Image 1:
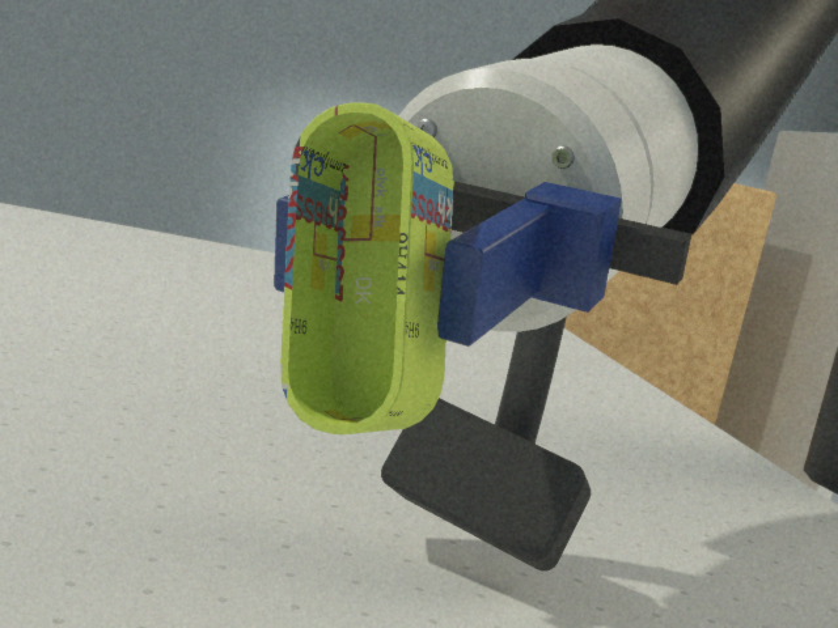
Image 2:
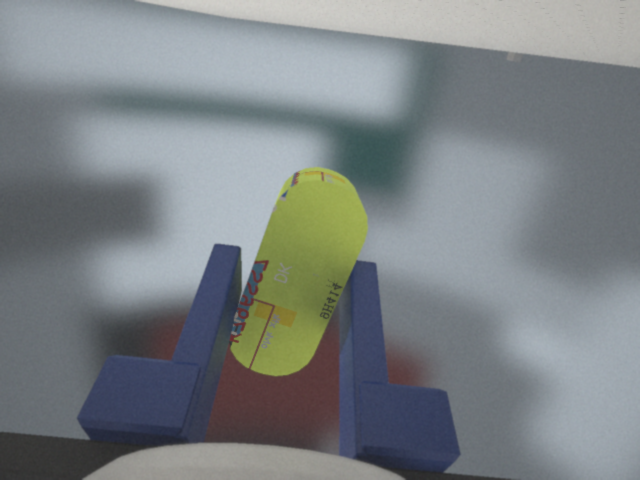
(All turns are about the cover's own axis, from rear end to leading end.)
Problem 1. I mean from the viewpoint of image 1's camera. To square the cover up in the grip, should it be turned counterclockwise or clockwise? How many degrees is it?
13° clockwise
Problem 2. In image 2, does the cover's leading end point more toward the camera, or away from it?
away
